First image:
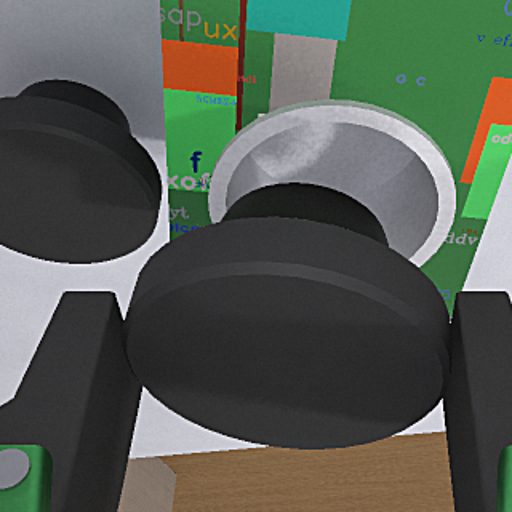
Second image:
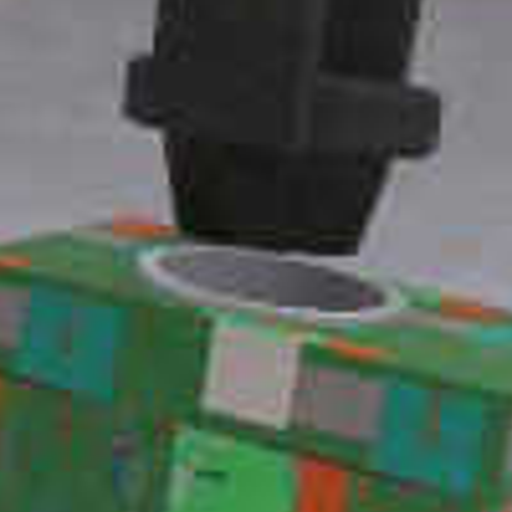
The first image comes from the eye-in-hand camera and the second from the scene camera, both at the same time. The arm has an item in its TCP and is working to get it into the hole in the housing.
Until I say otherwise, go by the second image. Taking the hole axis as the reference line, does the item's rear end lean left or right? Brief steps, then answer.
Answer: Leading end at [267, 242]
10 mm back along its center line: [275, 169]
If it were straight, that would be at [279, 170]
The difference has a component of 3.5 px left
At about 7.38 px/mm, that's 3.5 / 7.38 = 0.5 mm
Its rear end leans asin(0.5 / 10) = 3° that way, so its leading end points right
Answer: left
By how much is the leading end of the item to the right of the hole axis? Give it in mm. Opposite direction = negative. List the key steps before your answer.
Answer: Leading end at [267, 242], hole at [273, 280]
Gap along the axis ≈ 4.2 mm
Pushed straight in, it lands at [262, 271]
Its miss has a component of 12.0 px left
Scale that way ≈ 7.38 px/mm
Offset = 12.0 / 7.38 = 1.6 mm
Answer: -1.6
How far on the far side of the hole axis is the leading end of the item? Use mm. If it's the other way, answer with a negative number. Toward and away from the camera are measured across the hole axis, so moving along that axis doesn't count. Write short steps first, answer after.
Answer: The second image: leading end at [267, 242], hole at [273, 280]
The first image: leading end at [303, 243], hole at [332, 210]
Let g be the gap along the axis, d the offset away from the second image's camera, and s the offset to the right in the second image
s ≈ -1.6 mm
In the second image it looks 5.1 mm out along the axis: 0.98 g + 0.2 d = 5.1
In the first image it looks -4.2 mm across the axis (right is positive): -0.96 d - 0.27 s = -4.2
Solving: g = 4.2 mm, d = 4.8 mm
Answer: 4.8
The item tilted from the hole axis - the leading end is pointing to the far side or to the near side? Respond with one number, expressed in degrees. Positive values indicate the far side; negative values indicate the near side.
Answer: -6
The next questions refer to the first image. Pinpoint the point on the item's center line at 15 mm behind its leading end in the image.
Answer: [291, 325]
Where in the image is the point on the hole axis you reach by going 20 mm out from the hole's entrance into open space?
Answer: [331, 311]
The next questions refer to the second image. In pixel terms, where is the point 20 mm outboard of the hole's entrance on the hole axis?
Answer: [297, 136]
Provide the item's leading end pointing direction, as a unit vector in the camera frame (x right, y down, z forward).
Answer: [-0.12, 0.99, 0.11]
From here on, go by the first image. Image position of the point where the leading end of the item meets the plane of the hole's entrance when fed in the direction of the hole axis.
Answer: [304, 224]
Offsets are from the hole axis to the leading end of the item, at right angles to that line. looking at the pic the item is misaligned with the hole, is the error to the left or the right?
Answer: to the left
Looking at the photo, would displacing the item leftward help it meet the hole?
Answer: No
